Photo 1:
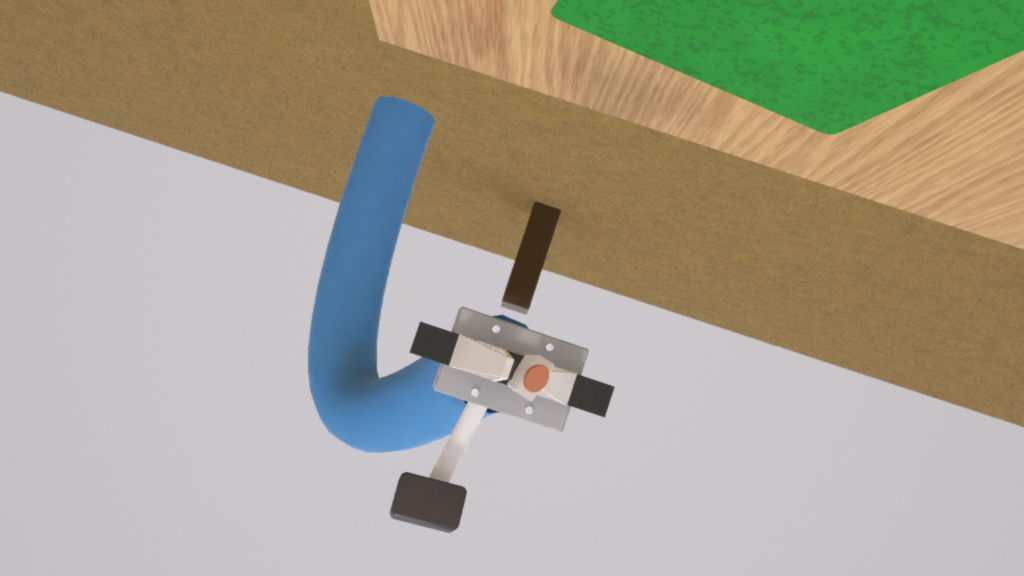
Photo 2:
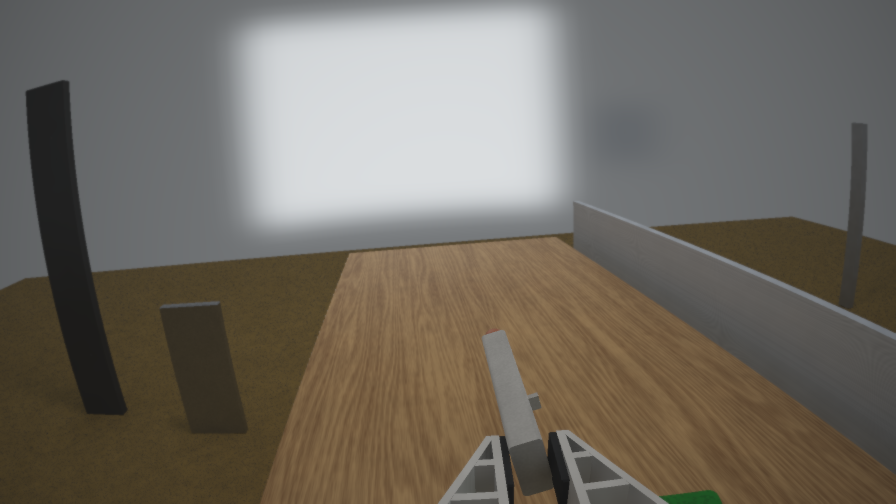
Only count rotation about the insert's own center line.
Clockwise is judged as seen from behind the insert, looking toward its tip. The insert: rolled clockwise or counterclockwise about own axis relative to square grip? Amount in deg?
Counterclockwise, 14 degrees
